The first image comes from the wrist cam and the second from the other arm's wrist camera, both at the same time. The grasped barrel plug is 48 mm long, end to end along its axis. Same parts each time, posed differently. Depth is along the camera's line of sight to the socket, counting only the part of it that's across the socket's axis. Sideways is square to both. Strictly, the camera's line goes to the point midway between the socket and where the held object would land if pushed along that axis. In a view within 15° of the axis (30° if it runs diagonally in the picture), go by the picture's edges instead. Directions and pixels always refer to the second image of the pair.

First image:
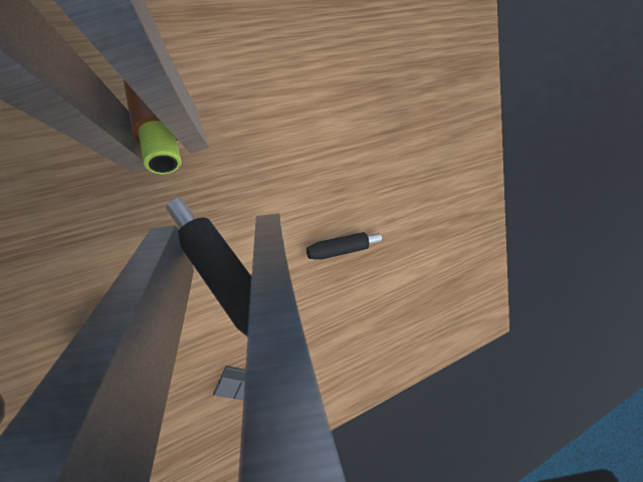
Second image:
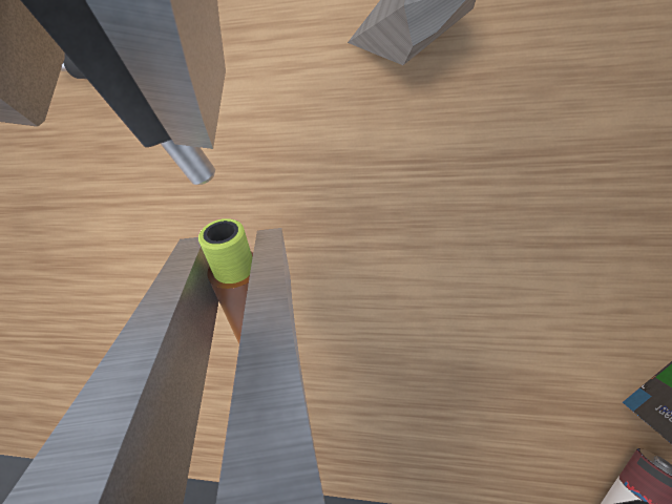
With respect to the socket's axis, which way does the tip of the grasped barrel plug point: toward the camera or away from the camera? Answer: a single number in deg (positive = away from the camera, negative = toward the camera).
-9

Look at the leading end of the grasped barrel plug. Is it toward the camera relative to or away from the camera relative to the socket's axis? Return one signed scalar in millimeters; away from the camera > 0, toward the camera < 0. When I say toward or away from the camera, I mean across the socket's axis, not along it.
2

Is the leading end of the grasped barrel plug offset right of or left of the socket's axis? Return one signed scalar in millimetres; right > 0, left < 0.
1

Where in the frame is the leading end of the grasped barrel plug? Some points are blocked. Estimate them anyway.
(206,178)

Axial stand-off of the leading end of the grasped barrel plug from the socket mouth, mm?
13 mm

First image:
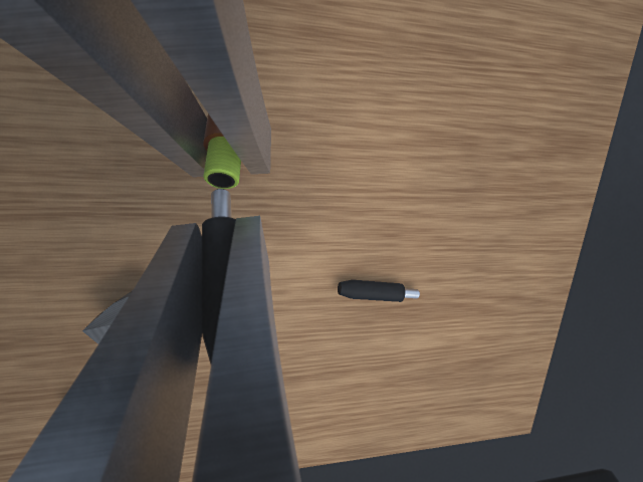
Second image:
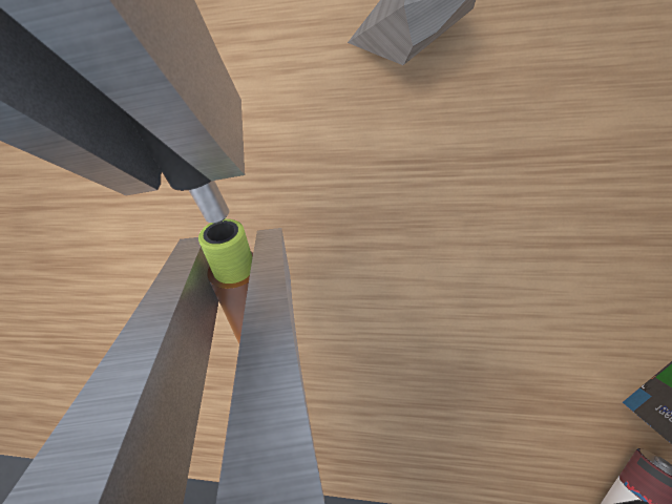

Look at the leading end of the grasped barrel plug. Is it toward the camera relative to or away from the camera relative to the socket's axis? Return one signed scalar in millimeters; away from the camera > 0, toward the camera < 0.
1

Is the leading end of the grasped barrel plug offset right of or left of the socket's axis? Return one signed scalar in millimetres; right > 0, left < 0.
1

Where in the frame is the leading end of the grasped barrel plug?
(218,217)

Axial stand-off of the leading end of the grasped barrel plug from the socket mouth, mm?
3 mm

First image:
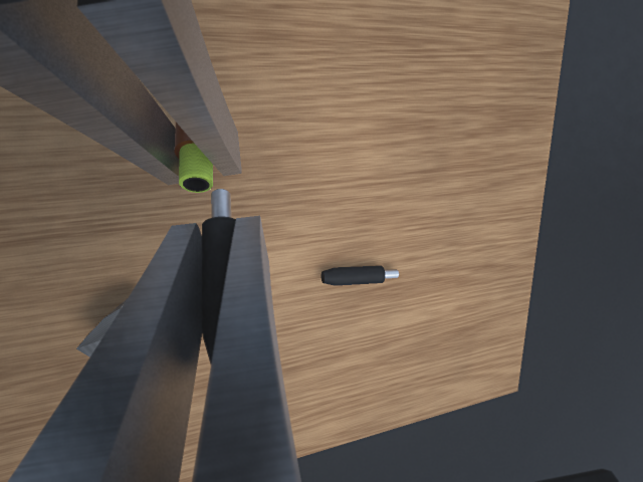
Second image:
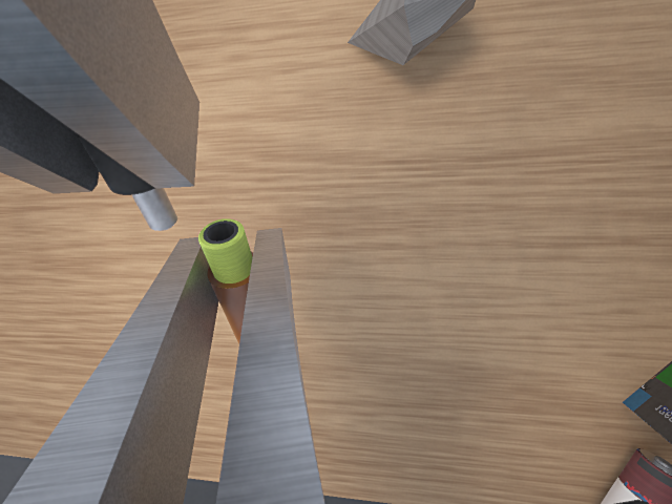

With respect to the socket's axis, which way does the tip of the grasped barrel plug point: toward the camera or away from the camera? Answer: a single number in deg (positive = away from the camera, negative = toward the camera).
0

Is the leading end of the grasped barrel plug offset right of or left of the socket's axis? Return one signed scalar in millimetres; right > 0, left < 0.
-10

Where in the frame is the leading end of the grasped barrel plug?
(165,224)

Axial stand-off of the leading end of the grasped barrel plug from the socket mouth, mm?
7 mm
